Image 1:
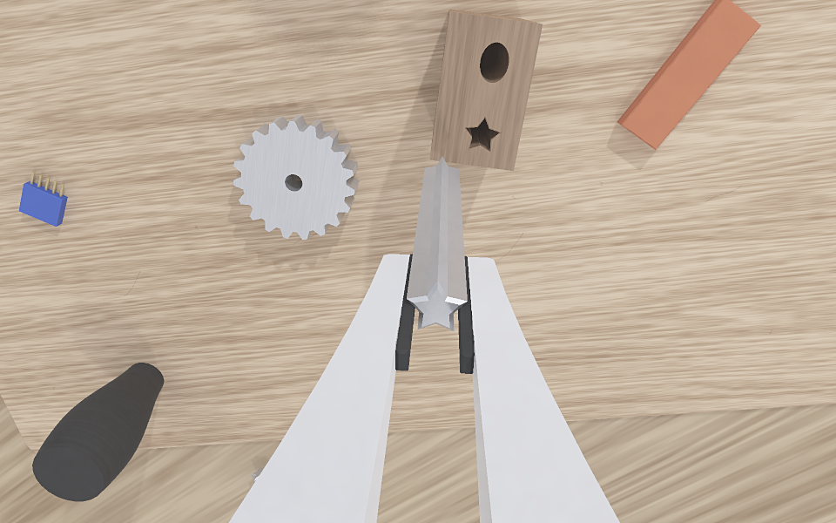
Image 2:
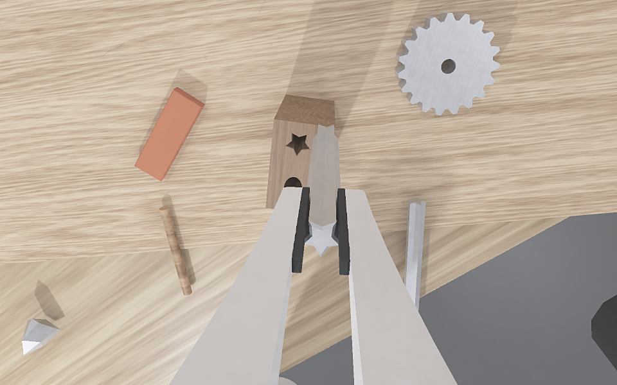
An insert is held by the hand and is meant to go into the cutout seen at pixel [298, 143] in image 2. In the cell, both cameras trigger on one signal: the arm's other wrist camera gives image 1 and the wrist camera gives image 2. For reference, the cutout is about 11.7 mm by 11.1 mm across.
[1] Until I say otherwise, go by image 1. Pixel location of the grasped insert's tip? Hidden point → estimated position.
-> (441, 173)

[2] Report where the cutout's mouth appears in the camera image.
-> (481, 136)

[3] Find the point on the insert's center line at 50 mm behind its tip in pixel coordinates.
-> (439, 228)

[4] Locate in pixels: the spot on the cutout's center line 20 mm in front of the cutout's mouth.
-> (485, 150)

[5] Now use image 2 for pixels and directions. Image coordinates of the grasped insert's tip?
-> (325, 134)

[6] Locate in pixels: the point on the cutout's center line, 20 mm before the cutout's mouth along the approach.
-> (295, 157)

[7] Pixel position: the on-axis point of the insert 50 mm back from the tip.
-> (324, 176)

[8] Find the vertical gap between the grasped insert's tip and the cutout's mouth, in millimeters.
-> 14 mm

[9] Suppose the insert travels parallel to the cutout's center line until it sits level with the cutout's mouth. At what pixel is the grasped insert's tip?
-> (326, 125)

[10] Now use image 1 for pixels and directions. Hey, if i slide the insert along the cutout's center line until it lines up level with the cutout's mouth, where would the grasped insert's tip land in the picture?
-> (442, 162)

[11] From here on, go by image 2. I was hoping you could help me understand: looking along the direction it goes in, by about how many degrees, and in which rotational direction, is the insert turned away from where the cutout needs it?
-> 6° counterclockwise

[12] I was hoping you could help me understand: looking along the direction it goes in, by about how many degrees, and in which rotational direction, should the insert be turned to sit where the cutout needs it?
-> 6° clockwise

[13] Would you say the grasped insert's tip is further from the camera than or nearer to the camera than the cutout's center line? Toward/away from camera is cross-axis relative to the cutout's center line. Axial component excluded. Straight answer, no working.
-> nearer

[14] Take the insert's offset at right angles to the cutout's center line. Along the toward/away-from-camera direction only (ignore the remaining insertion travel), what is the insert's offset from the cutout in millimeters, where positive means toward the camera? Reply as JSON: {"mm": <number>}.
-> {"mm": 11}

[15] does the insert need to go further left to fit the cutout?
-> yes

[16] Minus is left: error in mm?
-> 12 mm

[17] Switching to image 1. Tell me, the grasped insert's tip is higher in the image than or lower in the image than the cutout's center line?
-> lower

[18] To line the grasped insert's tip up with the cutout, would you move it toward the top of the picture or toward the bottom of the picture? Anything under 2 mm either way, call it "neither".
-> up
